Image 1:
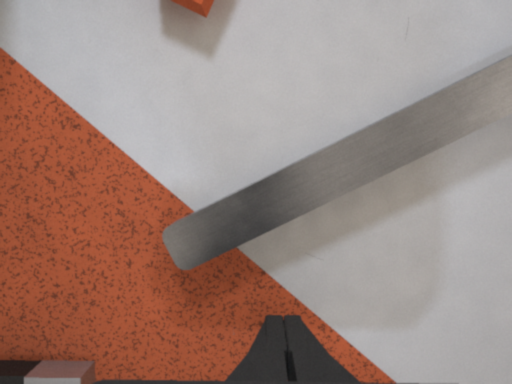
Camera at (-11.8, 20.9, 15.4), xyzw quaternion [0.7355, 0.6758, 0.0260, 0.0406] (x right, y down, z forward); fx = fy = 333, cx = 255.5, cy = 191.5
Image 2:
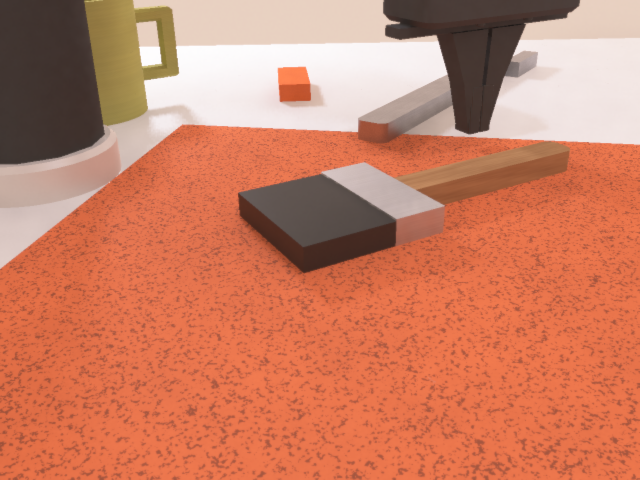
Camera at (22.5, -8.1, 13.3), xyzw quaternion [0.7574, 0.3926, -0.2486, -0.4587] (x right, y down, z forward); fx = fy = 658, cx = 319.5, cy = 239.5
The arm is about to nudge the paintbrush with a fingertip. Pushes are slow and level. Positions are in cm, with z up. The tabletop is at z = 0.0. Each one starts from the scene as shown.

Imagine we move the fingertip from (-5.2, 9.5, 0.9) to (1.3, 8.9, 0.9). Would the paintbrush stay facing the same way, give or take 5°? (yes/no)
no

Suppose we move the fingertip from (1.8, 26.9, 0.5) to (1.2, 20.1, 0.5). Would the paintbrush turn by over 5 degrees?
No

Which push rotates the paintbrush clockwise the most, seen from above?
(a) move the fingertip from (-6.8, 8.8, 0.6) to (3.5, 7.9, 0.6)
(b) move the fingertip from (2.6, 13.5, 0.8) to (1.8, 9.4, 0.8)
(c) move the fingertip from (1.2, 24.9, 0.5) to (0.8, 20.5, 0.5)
(b)
